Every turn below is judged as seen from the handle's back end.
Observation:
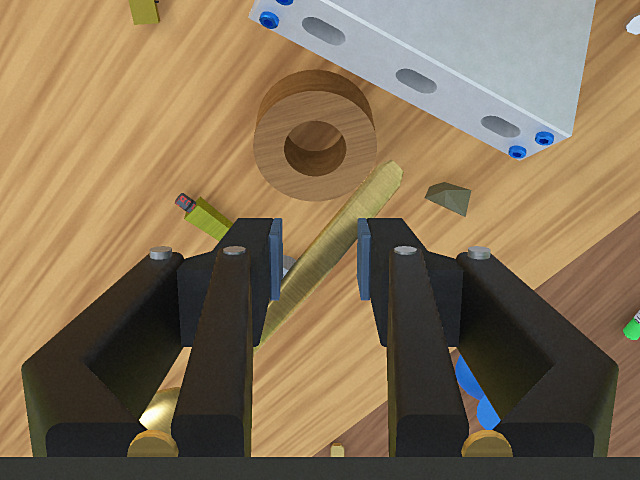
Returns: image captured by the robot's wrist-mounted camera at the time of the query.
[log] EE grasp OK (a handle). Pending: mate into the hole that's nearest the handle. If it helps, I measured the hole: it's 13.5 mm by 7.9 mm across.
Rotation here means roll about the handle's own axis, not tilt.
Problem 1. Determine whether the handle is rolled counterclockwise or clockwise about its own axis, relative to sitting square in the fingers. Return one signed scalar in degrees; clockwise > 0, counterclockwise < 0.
25
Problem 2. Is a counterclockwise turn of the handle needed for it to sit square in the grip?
yes
